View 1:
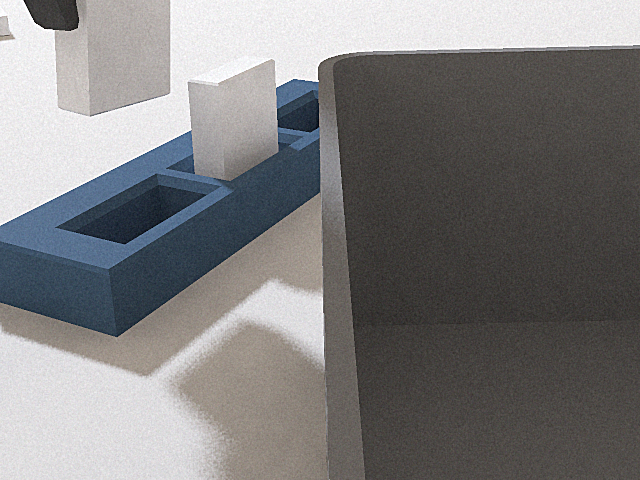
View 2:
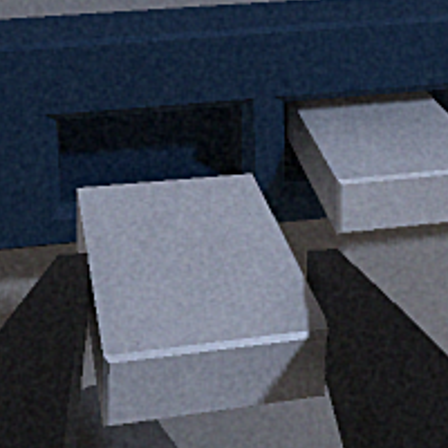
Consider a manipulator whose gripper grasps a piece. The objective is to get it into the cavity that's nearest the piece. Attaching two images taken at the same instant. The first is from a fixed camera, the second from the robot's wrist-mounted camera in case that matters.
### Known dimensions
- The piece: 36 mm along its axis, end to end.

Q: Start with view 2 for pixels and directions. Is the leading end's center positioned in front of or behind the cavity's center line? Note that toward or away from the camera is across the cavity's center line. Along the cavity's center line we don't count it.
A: In front

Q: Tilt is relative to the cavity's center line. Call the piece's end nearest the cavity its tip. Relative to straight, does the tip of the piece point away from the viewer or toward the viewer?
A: toward

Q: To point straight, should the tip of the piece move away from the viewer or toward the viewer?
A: away

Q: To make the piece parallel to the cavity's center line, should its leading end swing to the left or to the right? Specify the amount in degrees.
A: Right, 3.8°

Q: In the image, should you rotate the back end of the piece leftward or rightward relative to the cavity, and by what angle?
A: Leftward, 3.8°

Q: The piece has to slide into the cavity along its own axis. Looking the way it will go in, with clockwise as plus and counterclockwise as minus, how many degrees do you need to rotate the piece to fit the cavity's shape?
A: -2.9°

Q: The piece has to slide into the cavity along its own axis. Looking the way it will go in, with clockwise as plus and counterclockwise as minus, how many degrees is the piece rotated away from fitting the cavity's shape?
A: +2.9°
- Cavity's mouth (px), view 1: [142, 205]
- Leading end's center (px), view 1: [116, 102]
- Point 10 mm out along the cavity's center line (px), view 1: [137, 165]
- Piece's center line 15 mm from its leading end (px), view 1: [115, 34]
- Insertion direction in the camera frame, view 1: [0.02, 0.91, 0.42]
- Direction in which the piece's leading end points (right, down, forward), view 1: [-0.06, 0.92, 0.39]
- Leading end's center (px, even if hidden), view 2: [164, 206]
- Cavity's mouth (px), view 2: [152, 159]
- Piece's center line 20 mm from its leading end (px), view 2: [191, 290]
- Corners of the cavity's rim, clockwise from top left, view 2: [55, 125], [243, 109], [244, 191], [60, 208]
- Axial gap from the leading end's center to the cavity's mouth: 24 mm
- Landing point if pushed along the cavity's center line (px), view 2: [151, 136]
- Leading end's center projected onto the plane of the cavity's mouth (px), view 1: [127, 202]
